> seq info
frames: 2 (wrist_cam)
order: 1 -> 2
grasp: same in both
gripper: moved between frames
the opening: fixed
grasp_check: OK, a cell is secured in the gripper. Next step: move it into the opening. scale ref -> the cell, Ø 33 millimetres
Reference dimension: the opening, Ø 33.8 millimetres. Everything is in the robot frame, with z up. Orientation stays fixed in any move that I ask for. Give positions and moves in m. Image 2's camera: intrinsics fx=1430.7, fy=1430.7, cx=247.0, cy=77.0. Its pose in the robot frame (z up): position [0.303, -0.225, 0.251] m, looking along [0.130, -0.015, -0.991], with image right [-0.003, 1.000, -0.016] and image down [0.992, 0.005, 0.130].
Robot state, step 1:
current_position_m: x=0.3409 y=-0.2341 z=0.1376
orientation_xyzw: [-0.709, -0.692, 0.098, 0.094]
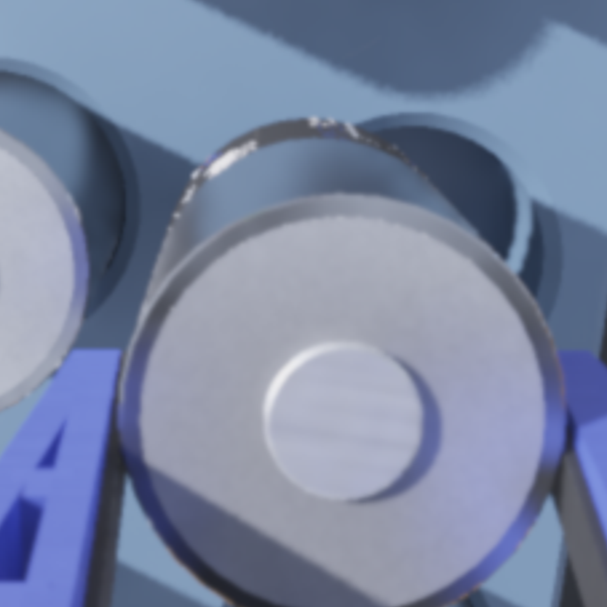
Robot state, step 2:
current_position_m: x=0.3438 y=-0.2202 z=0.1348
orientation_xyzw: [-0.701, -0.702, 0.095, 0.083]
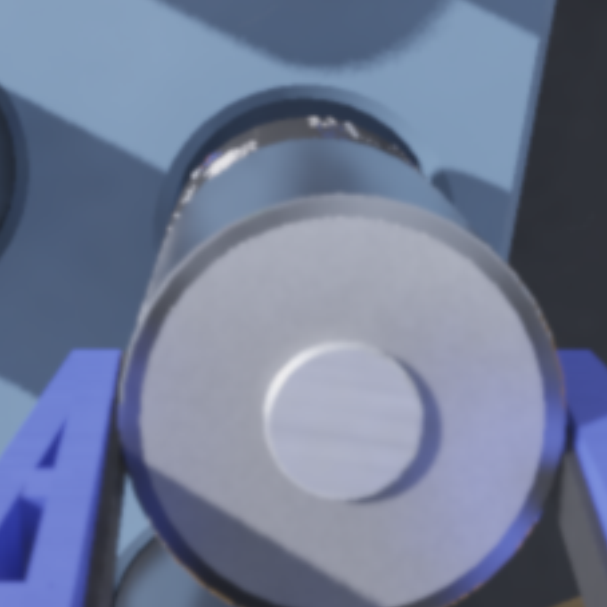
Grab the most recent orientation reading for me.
[-0.701, -0.702, 0.095, 0.083]
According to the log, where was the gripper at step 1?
x=0.3409 y=-0.2341 z=0.1376
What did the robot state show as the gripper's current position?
x=0.3438 y=-0.2202 z=0.1348
